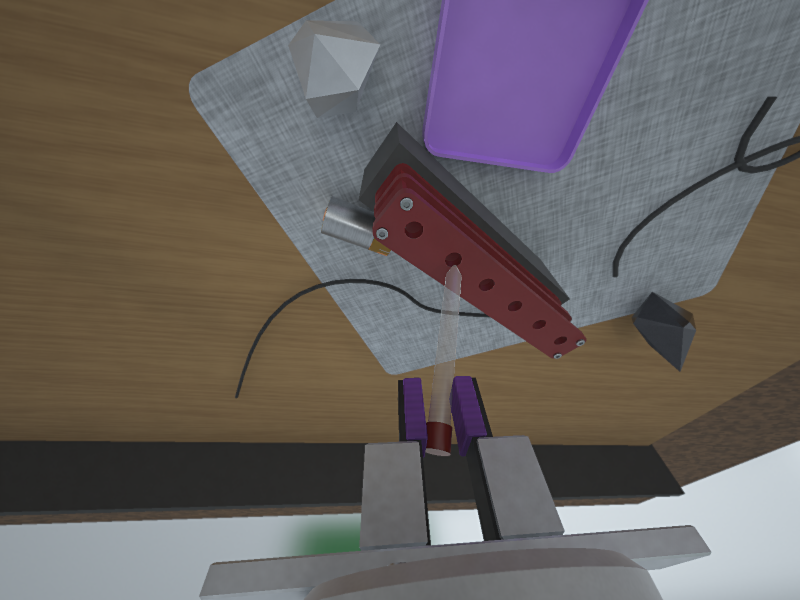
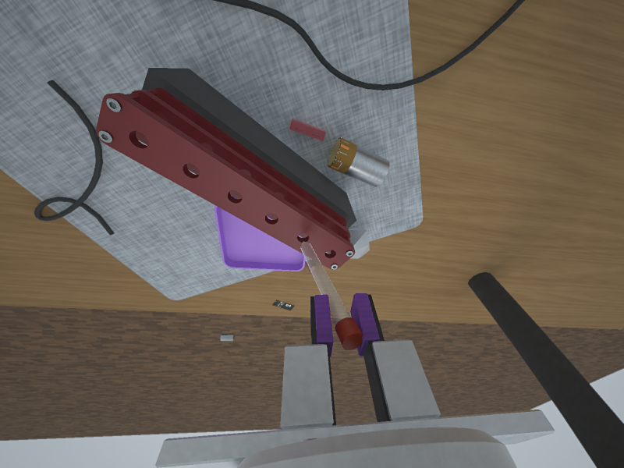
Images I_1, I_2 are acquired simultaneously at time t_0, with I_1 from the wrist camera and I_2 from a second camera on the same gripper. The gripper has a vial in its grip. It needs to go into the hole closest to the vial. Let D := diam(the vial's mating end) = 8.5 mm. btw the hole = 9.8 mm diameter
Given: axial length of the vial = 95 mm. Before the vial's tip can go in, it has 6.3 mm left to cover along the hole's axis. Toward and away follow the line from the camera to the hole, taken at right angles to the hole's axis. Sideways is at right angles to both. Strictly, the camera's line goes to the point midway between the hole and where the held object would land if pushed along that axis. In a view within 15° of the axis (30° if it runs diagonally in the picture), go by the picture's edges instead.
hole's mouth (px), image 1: [453, 260]
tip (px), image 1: [454, 266]
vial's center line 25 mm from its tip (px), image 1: [451, 300]
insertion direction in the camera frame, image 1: [-0.06, -0.67, 0.74]
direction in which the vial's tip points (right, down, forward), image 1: [0.16, -0.78, 0.60]
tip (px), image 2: [303, 242]
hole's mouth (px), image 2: [303, 237]
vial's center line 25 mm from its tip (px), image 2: [311, 258]
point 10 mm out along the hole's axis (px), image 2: [303, 245]
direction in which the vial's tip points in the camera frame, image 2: [-0.29, -0.43, 0.86]
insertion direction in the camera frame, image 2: [-0.07, -0.60, 0.79]
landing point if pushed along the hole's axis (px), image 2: [303, 237]
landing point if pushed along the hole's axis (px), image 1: [452, 260]
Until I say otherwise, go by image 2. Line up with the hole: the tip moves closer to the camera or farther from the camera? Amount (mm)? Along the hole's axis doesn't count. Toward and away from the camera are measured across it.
0 mm
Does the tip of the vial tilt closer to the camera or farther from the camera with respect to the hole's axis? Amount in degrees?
11 degrees farther
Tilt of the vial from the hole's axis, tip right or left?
left
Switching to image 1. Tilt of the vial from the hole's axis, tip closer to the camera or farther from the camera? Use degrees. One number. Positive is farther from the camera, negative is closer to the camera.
-5
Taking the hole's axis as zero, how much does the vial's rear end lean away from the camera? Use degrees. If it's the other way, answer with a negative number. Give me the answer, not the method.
5
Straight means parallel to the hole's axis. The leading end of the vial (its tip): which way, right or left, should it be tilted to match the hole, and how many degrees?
Left, 16°
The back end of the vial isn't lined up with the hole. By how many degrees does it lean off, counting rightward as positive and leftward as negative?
-16°
